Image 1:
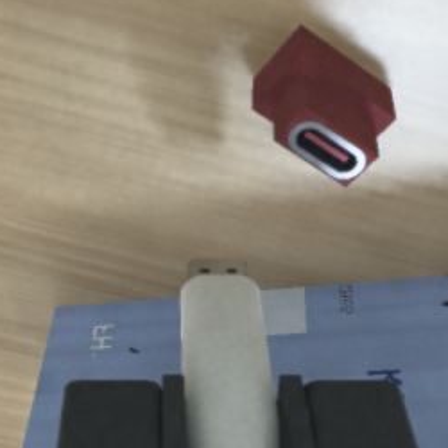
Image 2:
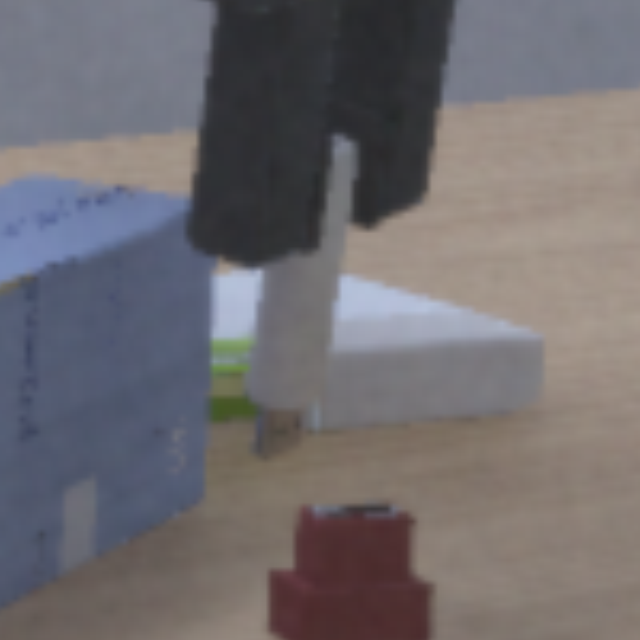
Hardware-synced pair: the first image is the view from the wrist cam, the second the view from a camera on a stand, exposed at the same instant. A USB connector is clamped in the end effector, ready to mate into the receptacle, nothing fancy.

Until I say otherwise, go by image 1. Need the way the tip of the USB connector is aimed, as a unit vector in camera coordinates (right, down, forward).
[0.00, -0.61, 0.79]

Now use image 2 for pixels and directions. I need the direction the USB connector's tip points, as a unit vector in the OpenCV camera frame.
[-0.20, 0.90, 0.40]

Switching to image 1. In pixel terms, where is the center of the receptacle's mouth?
(326, 150)

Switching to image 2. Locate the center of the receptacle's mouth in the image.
(356, 510)

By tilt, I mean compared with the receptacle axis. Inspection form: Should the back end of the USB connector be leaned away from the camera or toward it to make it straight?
The back end should be leaned 8.5° away from the camera.

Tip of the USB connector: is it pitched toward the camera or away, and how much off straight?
Away, 8.5°

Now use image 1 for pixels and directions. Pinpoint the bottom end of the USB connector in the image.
(216, 264)

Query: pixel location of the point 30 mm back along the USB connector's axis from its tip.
(230, 418)

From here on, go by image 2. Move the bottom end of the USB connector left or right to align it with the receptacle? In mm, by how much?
right, 9.5 mm

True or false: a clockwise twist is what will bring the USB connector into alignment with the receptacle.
True

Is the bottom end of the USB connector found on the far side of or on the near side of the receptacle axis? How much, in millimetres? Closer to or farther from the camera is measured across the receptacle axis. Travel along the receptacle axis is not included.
far side, 20.8 mm

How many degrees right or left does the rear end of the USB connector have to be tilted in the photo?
4.5° left.

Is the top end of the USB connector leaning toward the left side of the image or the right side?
Right side

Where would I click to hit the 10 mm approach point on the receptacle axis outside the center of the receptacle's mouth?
(361, 425)

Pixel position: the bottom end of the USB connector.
(276, 450)

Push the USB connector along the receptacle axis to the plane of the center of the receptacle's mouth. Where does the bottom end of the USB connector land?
(276, 462)

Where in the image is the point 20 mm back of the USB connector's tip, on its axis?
(299, 292)

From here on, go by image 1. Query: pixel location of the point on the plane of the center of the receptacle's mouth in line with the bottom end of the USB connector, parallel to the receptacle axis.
(217, 257)

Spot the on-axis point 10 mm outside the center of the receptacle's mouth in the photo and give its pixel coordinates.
(330, 201)
